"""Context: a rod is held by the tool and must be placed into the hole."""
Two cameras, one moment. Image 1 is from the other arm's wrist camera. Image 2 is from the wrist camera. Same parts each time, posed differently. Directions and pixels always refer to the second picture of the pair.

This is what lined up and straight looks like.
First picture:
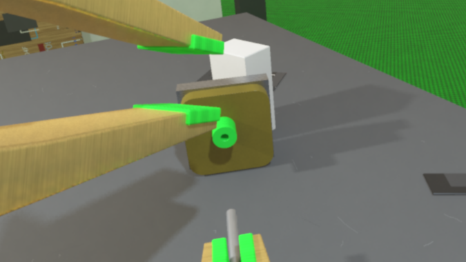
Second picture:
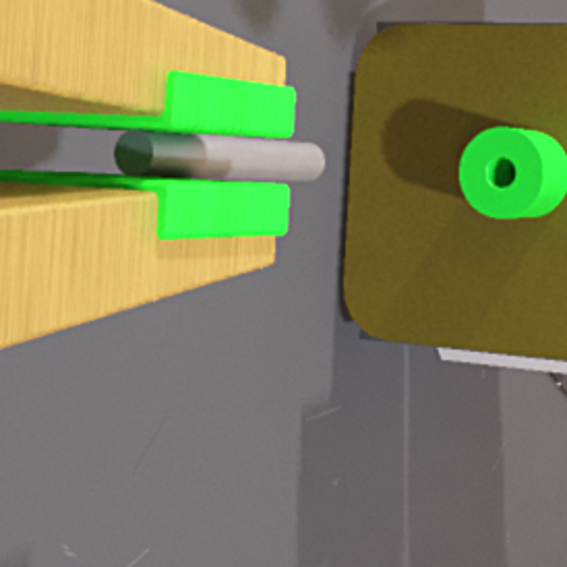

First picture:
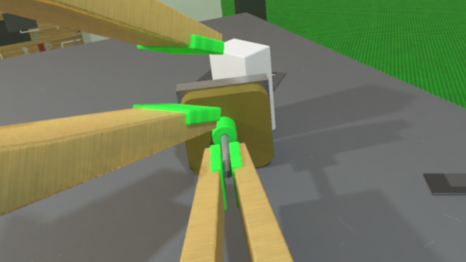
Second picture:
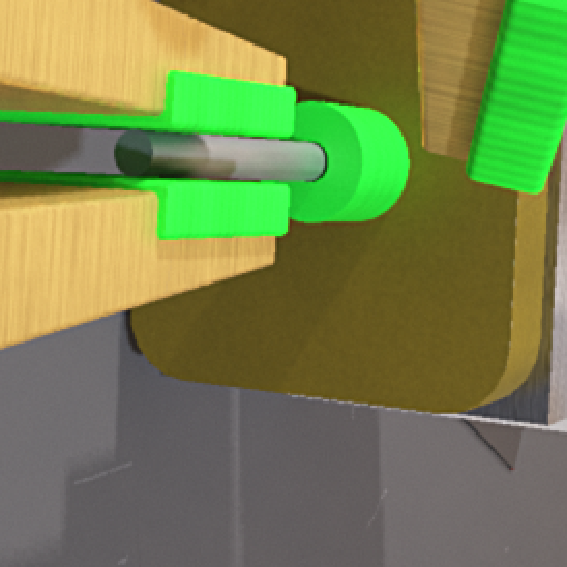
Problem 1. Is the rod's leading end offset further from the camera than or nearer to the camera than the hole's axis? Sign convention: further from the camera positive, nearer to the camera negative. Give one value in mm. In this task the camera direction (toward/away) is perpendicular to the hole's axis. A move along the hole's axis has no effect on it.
0
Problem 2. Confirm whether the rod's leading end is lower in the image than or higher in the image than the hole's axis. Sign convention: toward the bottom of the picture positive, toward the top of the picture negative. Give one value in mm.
0
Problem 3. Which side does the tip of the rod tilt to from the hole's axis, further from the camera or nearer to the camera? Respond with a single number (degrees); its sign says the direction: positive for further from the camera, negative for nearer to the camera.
0
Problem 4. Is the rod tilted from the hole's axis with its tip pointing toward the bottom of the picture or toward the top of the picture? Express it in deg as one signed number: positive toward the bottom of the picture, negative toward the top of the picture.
0
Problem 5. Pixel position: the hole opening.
x=309, y=161
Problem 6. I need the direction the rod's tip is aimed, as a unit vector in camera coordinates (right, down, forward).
[0.41, 0.07, 0.91]

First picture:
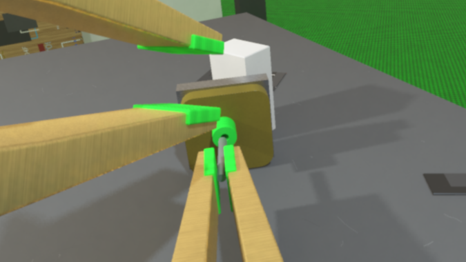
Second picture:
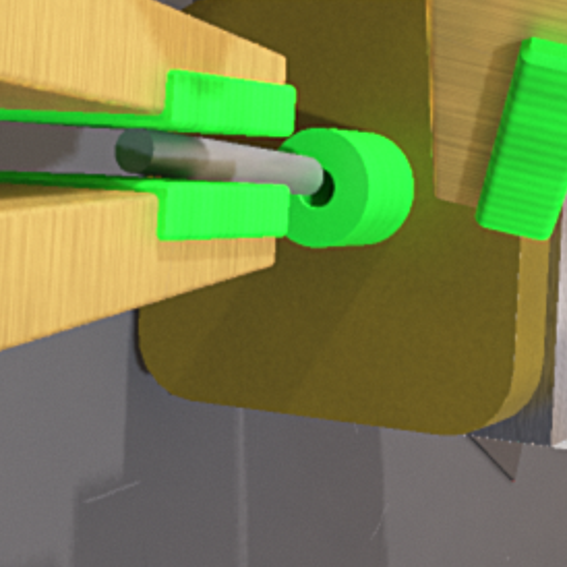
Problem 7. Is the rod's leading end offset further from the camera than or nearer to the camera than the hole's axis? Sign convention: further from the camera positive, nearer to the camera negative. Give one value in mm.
0
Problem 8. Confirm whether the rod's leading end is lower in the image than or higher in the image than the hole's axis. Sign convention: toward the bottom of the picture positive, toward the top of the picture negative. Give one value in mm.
-1
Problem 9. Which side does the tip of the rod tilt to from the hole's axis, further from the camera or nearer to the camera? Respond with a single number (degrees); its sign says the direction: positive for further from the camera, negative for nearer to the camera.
0
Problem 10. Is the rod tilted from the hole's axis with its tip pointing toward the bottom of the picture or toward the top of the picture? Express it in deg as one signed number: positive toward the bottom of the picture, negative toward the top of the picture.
3
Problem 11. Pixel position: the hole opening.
x=316, y=187
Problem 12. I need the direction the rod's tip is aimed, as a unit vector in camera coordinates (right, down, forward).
[0.40, 0.13, 0.91]
